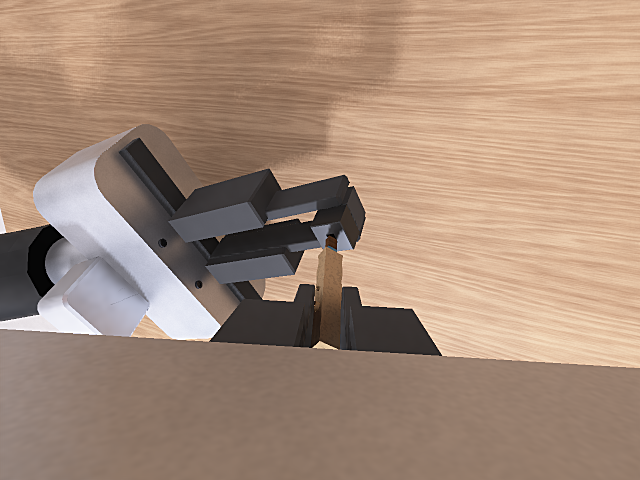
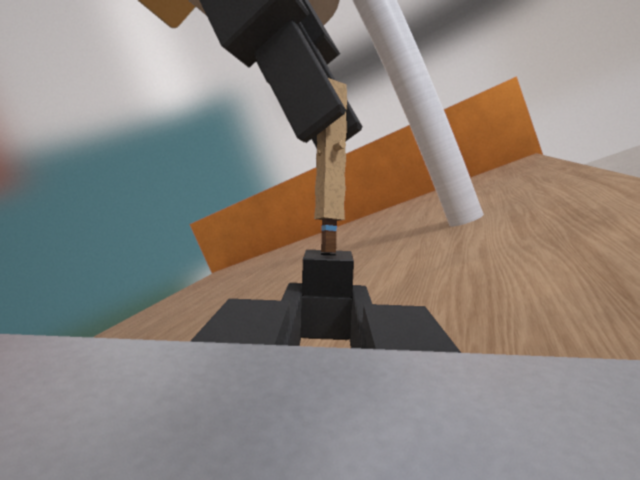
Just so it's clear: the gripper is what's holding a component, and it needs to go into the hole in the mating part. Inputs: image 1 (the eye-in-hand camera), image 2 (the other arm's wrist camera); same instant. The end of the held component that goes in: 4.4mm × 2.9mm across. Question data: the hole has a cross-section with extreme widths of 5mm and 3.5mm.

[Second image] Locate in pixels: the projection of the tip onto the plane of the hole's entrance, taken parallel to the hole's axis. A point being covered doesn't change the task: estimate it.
(328, 254)

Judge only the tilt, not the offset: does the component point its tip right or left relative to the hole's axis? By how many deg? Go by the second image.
1° right

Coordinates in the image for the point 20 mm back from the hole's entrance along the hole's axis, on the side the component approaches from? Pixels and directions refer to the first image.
(319, 269)

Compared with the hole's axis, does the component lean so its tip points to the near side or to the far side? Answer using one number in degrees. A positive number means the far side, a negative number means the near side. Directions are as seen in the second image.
-15

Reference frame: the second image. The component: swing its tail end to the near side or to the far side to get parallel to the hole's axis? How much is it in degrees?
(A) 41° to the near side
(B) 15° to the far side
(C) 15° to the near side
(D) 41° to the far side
C

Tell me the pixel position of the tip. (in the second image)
(328, 252)

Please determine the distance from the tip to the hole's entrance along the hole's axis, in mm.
0.7

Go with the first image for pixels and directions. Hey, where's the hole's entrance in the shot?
(331, 238)

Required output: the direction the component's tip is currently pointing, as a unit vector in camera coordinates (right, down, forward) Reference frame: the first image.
[0.05, -0.61, 0.79]

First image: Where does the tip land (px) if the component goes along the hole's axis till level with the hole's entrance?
(331, 238)

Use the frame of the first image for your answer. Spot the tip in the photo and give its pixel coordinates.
(331, 239)

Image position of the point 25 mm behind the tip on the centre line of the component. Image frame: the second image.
(330, 182)

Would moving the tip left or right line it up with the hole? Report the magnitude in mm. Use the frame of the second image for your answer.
0.0 mm

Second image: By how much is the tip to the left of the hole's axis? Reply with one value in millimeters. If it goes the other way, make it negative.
0.0

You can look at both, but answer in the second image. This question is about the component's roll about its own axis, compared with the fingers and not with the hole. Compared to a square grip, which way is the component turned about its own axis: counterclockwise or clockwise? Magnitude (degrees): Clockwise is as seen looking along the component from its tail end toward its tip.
Unclear from this view: somewhere between 54° clockwise and 26° clockwise. I'd look again from closer, or from another side.

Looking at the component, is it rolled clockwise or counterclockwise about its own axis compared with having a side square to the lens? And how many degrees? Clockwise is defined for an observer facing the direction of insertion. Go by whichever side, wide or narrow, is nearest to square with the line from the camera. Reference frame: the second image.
Can't tell exactly from this view: probably between 8° counterclockwise and 46° counterclockwise. A closer look or another angle would help.

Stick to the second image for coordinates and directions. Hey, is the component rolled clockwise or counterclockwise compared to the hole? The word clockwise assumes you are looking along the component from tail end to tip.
counterclockwise

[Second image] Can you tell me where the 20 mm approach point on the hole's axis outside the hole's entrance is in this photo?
(330, 196)

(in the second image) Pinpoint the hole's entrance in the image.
(328, 254)

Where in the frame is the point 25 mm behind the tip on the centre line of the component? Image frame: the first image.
(329, 276)

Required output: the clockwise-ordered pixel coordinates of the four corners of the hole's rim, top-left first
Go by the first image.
(326, 235), (333, 233), (337, 242), (330, 242)
